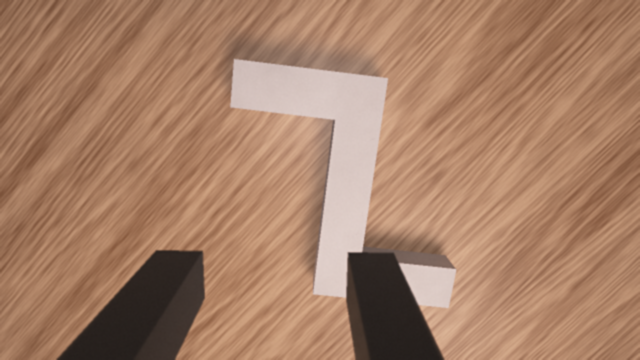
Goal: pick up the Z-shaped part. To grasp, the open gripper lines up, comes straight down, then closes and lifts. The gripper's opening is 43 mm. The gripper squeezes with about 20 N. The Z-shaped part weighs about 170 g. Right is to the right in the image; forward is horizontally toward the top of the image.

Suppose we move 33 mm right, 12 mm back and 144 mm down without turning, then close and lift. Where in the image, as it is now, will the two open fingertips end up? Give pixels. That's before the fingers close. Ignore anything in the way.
[313, 193] and [381, 194]

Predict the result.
The fingers miss it, and close on air.

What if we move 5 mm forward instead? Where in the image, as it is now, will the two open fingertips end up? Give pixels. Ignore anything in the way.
[203, 260] and [346, 261]

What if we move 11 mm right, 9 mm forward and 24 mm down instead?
[251, 220] and [374, 222]

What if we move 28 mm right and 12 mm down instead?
[299, 257] and [428, 259]
